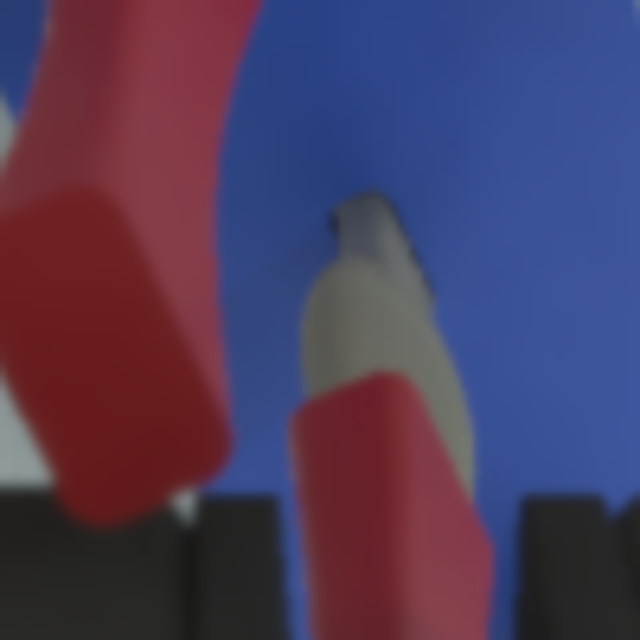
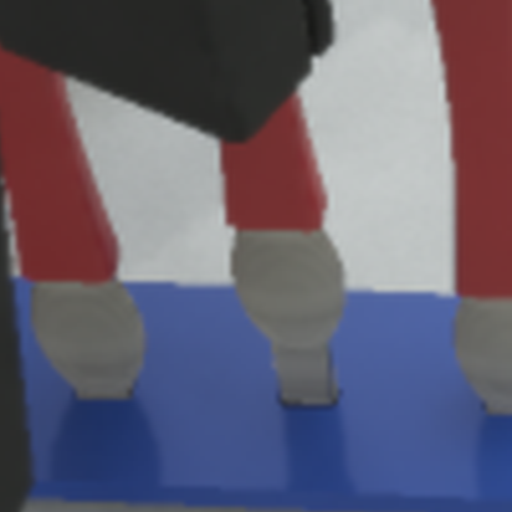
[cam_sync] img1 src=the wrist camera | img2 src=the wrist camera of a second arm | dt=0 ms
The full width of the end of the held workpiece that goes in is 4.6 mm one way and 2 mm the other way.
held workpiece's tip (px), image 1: [384, 261]
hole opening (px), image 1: [381, 259]
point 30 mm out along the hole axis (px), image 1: [389, 571]
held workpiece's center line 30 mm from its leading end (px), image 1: [393, 574]
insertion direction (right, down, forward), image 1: [0.05, -0.43, 0.90]
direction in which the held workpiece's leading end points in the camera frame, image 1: [0.05, -0.43, 0.90]
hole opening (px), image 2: [309, 396]
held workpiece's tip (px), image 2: [309, 394]
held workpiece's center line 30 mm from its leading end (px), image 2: [266, 152]
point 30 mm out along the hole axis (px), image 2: [265, 154]
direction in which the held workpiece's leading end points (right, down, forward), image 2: [0.01, 0.64, 0.77]
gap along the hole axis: 0 mm
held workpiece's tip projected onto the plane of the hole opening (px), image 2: [309, 395]
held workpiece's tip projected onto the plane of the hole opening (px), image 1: [384, 259]
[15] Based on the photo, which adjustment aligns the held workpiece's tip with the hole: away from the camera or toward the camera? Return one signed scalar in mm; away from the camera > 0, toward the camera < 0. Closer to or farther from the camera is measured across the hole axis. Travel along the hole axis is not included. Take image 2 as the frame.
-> 0
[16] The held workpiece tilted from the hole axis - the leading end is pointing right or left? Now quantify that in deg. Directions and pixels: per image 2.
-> 0 degrees
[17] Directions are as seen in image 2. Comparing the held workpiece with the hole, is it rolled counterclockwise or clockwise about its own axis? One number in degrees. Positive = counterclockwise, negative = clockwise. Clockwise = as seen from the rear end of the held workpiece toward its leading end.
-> 0
